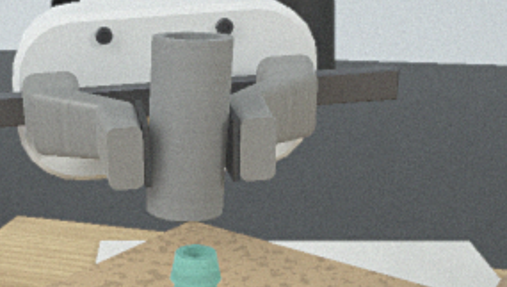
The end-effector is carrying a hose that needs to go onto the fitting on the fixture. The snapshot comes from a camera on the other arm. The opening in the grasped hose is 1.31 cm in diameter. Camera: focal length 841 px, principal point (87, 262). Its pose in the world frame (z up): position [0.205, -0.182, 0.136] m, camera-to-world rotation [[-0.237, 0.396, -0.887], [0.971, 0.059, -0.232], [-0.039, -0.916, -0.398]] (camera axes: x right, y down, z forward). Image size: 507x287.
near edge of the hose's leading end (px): (183, 222)

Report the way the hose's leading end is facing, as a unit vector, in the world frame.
[0.04, -0.04, -1.00]

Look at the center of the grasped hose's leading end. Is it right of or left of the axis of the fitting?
left
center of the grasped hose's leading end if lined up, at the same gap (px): (196, 216)

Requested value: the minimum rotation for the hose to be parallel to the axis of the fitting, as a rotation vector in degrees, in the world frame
[2, 2, 0]
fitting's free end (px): (195, 252)

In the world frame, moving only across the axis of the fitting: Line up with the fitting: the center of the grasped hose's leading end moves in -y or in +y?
+y
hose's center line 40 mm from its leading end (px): (192, 42)
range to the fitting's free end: 20.8 cm

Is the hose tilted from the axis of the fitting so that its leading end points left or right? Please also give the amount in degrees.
left, 2 degrees

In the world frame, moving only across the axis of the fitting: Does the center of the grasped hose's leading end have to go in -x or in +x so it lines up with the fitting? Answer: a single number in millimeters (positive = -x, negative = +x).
-3.9
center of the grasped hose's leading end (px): (184, 210)
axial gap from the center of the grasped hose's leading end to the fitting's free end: 9.3 mm

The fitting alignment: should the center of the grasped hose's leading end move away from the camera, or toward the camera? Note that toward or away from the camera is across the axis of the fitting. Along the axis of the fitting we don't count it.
toward
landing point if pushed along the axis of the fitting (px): (184, 245)
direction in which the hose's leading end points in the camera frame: [0.00, 0.93, 0.37]
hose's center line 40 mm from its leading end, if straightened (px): (185, 43)

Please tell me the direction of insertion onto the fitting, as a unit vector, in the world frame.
[0.00, 0.00, -1.00]
